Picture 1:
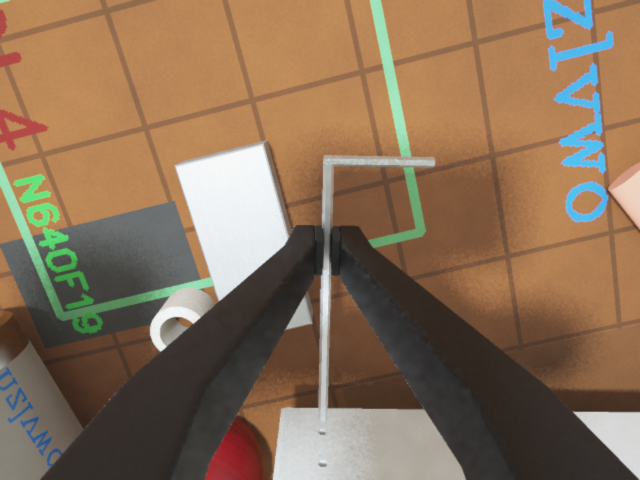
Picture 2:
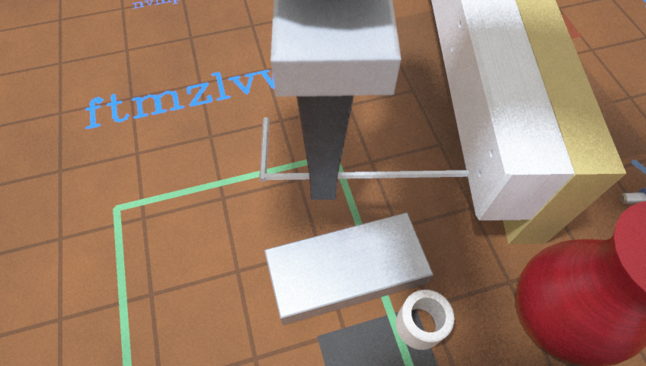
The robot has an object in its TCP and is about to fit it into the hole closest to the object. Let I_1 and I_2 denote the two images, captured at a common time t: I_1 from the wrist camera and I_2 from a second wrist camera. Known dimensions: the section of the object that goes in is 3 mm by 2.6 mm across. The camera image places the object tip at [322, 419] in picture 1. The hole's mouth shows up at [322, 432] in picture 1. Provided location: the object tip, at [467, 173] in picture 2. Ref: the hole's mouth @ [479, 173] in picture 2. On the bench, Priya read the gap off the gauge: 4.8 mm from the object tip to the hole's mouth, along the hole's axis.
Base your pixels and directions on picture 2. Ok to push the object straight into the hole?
Yes. It's lined up and straight, so slide it straight in.
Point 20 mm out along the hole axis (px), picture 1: [323, 378]
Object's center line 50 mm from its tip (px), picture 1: [326, 274]
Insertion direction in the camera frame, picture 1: [-0.02, 0.96, 0.28]
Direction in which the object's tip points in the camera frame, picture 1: [-0.02, 0.96, 0.28]
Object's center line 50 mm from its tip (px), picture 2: [346, 175]
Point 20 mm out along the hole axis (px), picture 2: [430, 174]
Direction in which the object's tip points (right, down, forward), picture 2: [1.00, -0.02, 0.01]
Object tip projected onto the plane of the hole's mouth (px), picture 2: [479, 173]
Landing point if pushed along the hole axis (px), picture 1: [322, 432]
